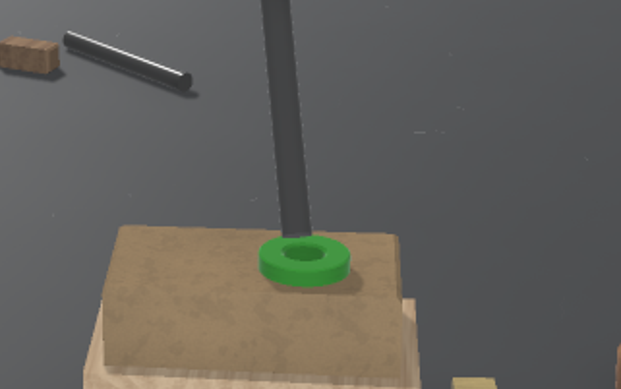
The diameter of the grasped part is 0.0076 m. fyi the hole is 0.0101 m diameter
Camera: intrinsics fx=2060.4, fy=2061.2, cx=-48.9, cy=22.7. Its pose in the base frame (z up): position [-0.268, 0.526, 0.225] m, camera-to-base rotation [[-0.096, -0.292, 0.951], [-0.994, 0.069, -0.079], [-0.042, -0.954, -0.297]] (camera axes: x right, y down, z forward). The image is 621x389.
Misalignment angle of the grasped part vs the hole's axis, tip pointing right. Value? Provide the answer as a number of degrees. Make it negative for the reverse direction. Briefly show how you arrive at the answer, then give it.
Tip at [297, 235]
50 mm back along its center line: [278, 38]
If it were straight, that would be at [298, 42]
The difference has a component of 20.5 px left
At about 4.13 px/mm, that's 20.5 / 4.13 = 5.0 mm
Its top leans asin(5.0 / 50) = 6° that way, so its tip points right
Answer: 6

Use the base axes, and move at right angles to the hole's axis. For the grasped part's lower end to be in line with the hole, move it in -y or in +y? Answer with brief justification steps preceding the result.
Move right ≈ 1.8 mm, along [-0.26, -0.97, 0.00]
Move away from the camera ≈ 5.2 mm, along [0.97, -0.26, 0.00]
y: 1.8 × -0.97 + 5.2 × -0.26 = -3.1 mm
Answer: -y

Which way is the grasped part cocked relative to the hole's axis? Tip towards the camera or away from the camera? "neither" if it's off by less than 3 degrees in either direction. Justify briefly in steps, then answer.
If it were straight, the grasped part would be seen about 67° from end-on
It's seen about 98° from end-on
Its top leans 98 - 67 = 31° away from the camera, so its tip points towards the camera
Answer: Towards

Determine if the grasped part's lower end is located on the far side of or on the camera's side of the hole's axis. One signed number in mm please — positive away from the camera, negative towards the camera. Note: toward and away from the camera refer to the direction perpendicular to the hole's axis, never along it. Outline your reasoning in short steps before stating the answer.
Tip at [297, 235], hole at [304, 251]
Gap along the axis ≈ 6.5 mm
Pushed straight in, it lands at [296, 259]
Its miss has a component of 8.5 px towards the camera
Scale that way ≈ 1.64 px/mm
Offset = 8.5 / 1.64 = 5.2 mm
Answer: -5.2

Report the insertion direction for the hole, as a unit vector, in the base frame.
[0.00, 0.00, -1.00]

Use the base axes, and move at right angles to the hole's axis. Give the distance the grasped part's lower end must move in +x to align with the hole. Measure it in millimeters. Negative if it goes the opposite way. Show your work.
Move right ≈ 1.8 mm, along [-0.26, -0.97, 0.00]
Move away from the camera ≈ 5.2 mm, along [0.97, -0.26, 0.00]
x: 1.8 × -0.26 + 5.2 × 0.97 = 4.6 mm
Answer: 4.6

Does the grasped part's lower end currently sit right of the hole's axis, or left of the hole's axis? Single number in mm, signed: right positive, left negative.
-1.8

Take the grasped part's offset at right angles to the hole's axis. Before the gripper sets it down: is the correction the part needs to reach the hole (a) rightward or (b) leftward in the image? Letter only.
a

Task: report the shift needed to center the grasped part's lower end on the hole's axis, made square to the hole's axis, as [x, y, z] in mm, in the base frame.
[4.6, -3.1, 0.0]
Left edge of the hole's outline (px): [283, 251]
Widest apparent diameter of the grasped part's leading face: 31 px
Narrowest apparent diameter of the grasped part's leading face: 4 px
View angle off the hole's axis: 66 degrees
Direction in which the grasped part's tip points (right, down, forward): [0.05, 0.97, -0.25]
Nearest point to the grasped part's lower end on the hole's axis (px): [304, 227]
